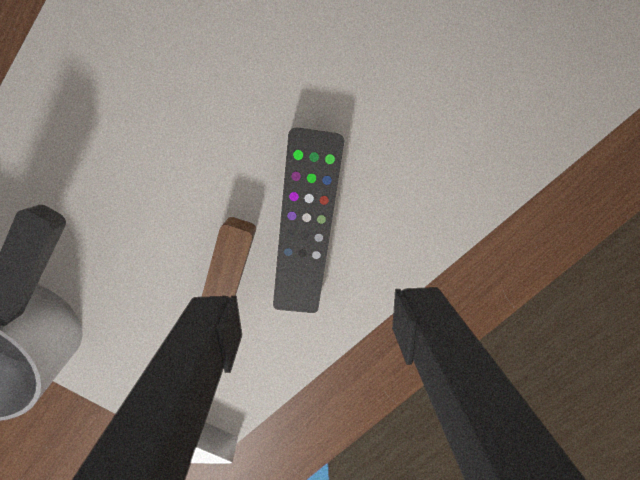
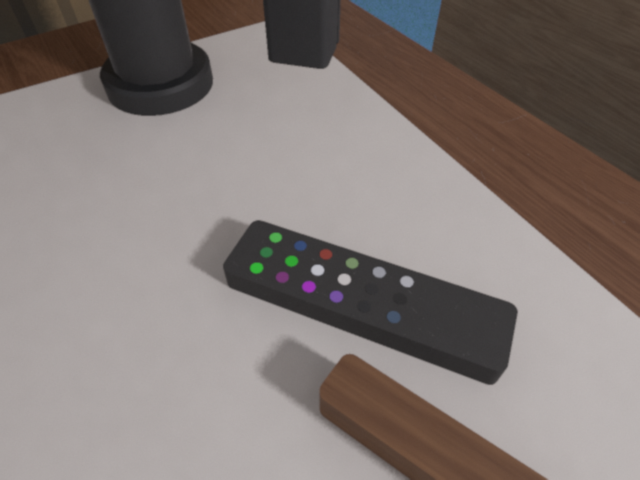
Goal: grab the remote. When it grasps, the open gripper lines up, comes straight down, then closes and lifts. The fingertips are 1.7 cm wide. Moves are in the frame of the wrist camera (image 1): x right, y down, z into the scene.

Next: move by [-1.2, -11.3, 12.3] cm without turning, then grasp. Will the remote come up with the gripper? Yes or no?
No

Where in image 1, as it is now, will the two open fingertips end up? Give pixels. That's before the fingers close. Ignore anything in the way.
[267, 123] and [337, 121]

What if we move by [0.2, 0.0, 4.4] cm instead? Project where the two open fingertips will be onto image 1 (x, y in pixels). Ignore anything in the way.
[267, 293] and [375, 288]

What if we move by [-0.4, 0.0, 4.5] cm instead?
[255, 292] and [362, 288]

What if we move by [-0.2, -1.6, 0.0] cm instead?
[234, 269] and [388, 263]

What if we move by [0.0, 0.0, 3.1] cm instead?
[258, 298] and [376, 293]

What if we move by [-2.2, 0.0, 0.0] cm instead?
[176, 315] and [330, 308]

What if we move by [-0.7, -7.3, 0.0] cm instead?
[218, 102] and [371, 97]

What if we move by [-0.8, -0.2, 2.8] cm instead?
[238, 295] and [359, 290]
